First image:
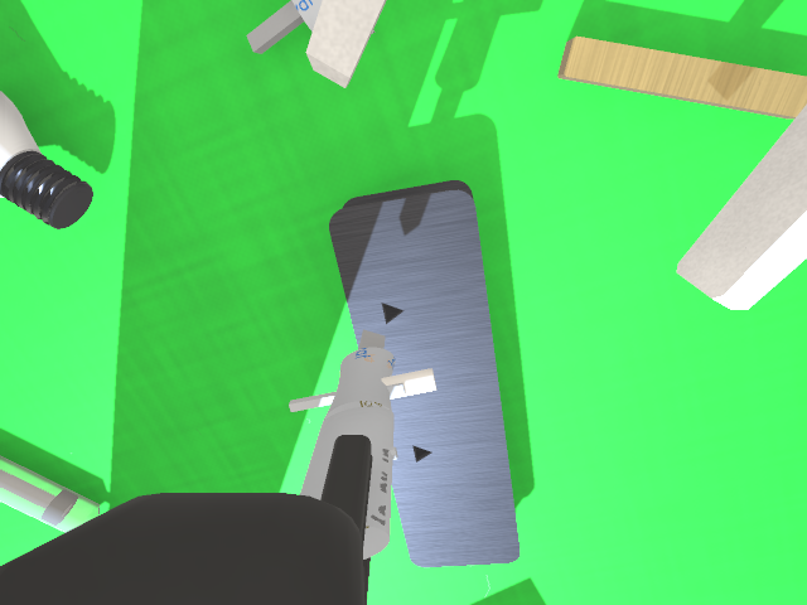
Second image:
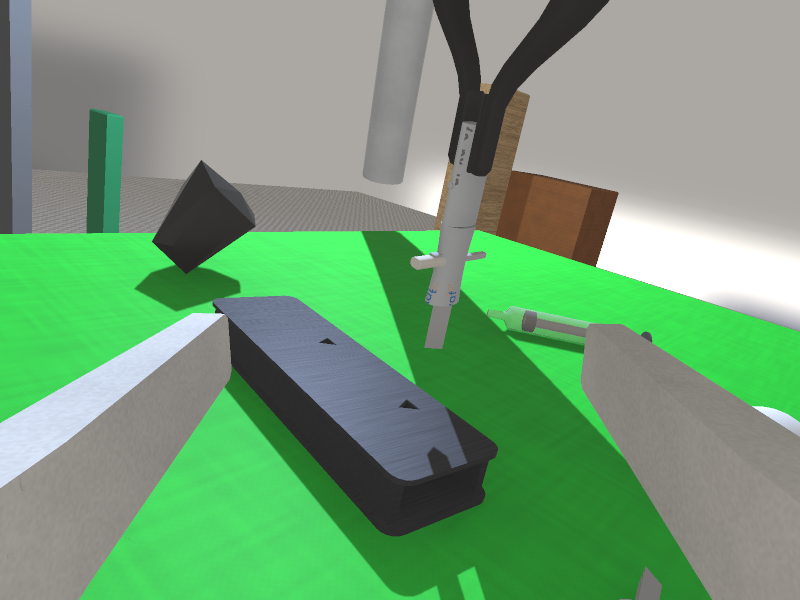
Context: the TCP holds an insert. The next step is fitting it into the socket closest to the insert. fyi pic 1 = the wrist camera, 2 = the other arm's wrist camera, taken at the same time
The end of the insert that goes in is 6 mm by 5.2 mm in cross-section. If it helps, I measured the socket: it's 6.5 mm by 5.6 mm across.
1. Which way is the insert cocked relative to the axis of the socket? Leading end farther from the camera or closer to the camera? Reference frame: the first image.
Farther
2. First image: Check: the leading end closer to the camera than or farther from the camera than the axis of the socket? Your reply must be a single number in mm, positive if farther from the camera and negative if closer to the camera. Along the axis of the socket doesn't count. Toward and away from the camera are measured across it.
-2.2
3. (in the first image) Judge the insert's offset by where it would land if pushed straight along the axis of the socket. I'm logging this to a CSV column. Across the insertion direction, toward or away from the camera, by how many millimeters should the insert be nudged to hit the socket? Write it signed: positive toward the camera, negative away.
-2.2
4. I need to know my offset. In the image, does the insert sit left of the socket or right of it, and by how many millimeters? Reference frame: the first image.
Left of it, 2.8 mm
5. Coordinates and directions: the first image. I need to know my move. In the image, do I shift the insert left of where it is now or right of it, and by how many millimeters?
Right of it, 2.8 mm
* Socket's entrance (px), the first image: [390, 312]
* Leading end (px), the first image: [372, 338]
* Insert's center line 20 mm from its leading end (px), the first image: [366, 370]
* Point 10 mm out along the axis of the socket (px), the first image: [386, 326]
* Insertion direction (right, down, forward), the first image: [0.09, -0.38, 0.92]
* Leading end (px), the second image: [432, 345]
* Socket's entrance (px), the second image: [408, 405]
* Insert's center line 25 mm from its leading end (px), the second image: [447, 275]
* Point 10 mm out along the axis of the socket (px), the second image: [414, 378]
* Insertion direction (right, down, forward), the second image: [-0.19, 0.94, 0.29]
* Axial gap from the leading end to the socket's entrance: 23.4 mm
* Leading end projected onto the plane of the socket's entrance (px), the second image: [417, 409]
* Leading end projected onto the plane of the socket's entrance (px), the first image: [383, 303]
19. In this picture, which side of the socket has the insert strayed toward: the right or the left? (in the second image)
It has strayed toward the right.
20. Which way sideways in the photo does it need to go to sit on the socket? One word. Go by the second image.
left
